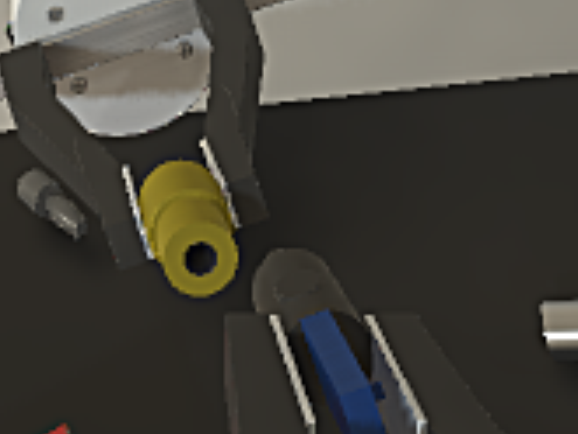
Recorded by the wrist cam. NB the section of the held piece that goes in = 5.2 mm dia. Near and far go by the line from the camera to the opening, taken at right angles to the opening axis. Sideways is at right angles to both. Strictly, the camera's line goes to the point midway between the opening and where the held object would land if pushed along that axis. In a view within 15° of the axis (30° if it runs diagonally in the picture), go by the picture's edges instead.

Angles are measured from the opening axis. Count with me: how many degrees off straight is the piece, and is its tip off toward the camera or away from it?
4 degrees, away from the camera.

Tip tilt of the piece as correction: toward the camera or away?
As correction, the tip should be tilted 4° toward the camera.

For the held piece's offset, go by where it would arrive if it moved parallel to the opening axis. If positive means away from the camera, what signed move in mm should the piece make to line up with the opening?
+8.9 mm

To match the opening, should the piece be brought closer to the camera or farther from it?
Farther
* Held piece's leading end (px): [279, 264]
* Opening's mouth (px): [200, 259]
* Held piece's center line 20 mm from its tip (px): [312, 327]
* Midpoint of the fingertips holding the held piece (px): [319, 346]
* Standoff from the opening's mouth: 27.2 mm
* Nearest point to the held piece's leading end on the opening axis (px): [230, 345]
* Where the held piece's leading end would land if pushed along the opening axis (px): [242, 188]
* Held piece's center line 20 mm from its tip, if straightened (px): [314, 336]
